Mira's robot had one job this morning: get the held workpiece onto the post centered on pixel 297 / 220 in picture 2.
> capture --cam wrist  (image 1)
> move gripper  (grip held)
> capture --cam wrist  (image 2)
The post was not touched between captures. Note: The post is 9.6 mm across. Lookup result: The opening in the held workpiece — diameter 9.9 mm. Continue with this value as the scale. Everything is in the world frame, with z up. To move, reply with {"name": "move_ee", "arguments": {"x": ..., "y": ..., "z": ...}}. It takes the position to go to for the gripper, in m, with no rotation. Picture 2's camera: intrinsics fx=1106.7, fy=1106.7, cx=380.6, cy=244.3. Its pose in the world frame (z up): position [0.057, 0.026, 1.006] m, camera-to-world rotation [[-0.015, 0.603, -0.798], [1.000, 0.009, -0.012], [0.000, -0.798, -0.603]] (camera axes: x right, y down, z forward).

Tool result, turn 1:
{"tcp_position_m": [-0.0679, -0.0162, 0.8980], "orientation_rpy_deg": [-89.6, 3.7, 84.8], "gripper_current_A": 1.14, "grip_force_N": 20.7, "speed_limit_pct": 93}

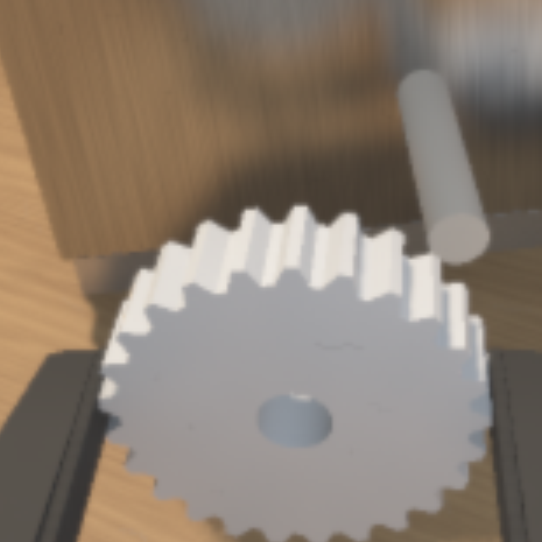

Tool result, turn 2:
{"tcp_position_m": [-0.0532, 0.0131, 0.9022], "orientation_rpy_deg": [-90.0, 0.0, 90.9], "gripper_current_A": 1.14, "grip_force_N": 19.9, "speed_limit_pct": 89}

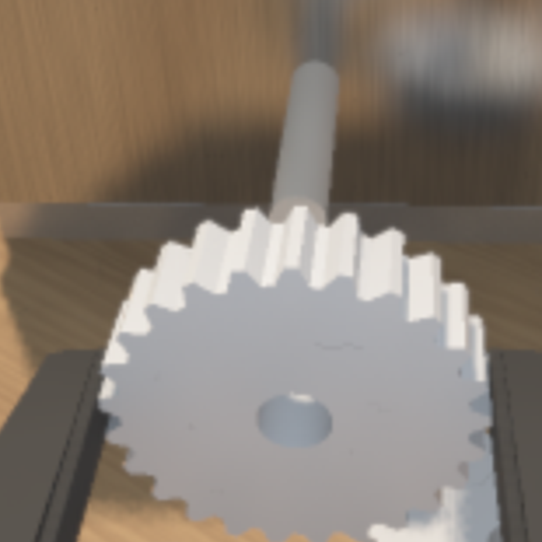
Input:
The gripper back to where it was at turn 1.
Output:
{"name": "move_ee", "arguments": {"x": -0.0679, "y": -0.0162, "z": 0.8980}}
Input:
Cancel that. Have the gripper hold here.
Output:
{"name": "move_ee", "arguments": {"x": -0.0532, "y": 0.0131, "z": 0.9022}}
